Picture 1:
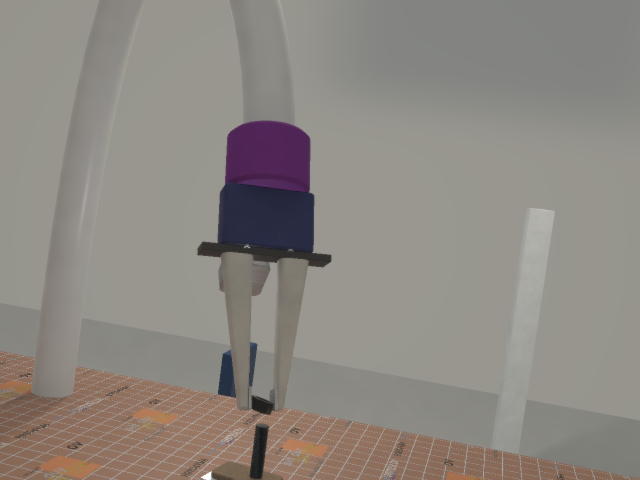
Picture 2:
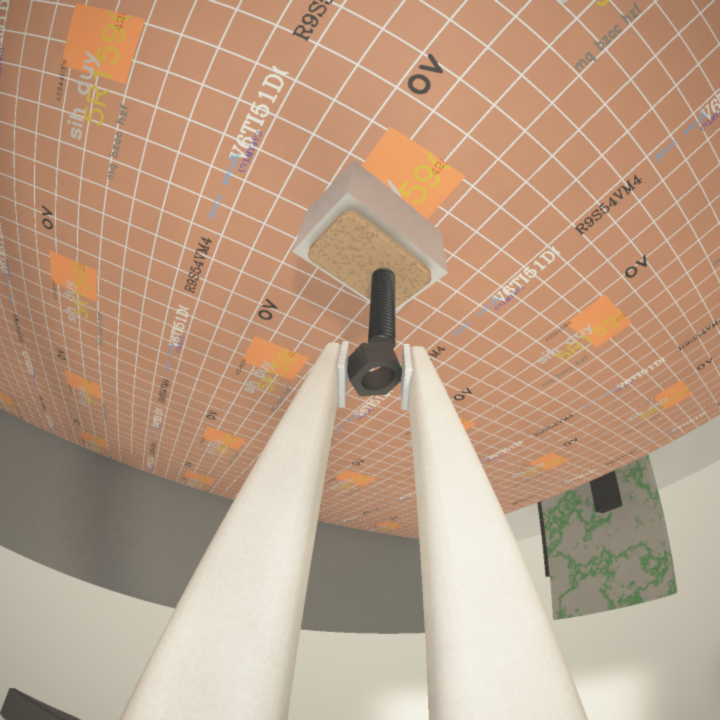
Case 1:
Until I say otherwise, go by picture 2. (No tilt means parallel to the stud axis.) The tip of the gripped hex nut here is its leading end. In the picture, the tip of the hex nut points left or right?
left
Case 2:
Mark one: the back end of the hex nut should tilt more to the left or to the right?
left
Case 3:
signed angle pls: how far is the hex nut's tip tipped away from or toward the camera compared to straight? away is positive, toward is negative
+5°
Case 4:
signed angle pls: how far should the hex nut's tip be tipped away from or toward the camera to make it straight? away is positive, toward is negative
-5°
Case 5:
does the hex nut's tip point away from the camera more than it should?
yes
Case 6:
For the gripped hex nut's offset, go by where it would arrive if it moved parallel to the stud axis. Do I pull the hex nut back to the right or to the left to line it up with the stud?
right
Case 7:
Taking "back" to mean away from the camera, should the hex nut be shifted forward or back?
back
